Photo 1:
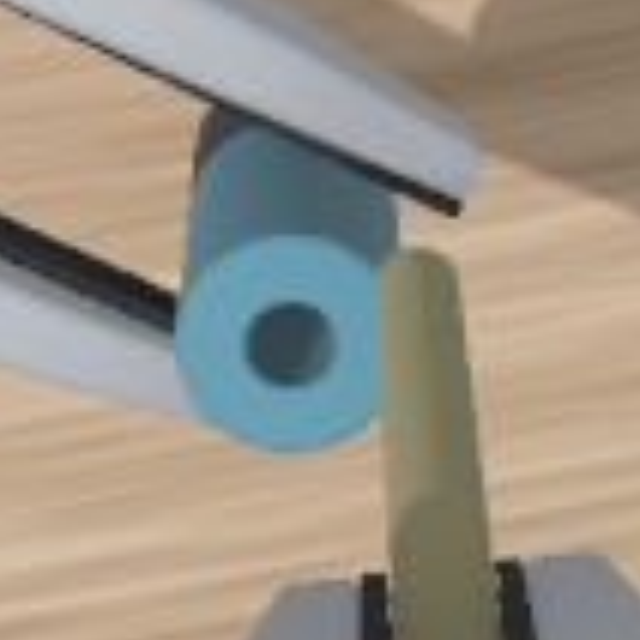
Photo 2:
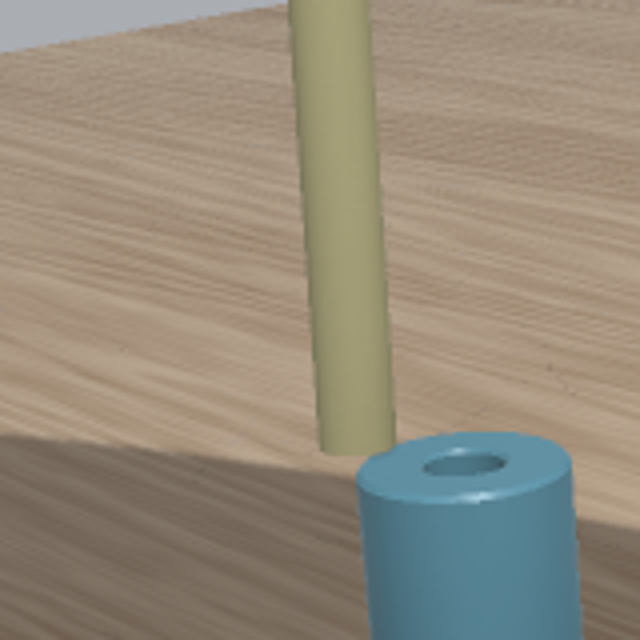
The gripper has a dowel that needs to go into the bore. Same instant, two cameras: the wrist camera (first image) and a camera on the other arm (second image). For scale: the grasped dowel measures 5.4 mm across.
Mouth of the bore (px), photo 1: (291, 346)
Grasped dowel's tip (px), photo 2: (358, 445)
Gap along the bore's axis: 0.2 mm
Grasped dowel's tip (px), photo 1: (416, 287)
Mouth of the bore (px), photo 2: (463, 462)
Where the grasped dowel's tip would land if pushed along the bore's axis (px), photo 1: (416, 285)
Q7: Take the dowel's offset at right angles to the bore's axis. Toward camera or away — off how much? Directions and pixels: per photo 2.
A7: 5.2 mm away from the camera.
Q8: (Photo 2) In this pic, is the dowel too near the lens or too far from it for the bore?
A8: Too far
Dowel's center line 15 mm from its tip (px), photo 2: (344, 235)
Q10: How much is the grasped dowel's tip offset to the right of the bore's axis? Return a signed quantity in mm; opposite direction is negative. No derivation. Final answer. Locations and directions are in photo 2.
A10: -7.1
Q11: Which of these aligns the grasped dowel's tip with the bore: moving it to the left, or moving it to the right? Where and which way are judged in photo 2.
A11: Right
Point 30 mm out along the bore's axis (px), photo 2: (430, 20)
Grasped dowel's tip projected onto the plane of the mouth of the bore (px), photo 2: (358, 448)
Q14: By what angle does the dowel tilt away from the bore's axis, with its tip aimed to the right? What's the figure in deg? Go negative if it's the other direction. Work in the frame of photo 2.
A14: -1
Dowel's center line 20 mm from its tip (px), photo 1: (427, 410)
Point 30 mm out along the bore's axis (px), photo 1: (289, 539)
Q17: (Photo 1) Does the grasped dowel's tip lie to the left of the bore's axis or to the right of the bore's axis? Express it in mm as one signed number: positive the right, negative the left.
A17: 8.0
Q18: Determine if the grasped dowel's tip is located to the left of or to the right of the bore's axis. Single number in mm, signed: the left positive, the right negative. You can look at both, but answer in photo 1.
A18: -8.0
